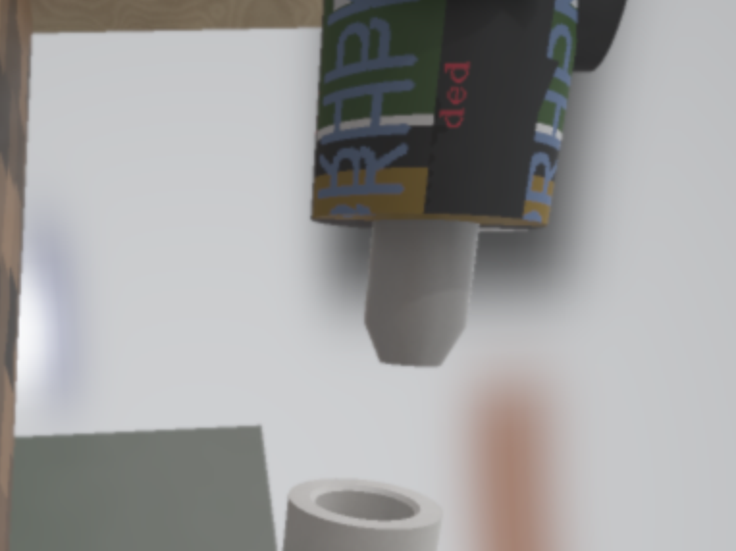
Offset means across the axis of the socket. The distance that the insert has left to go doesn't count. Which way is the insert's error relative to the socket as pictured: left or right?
Right

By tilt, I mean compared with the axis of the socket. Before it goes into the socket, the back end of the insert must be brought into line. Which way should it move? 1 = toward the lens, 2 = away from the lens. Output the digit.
1

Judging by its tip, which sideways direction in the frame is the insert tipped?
Right

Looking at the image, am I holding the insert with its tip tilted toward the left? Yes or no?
No
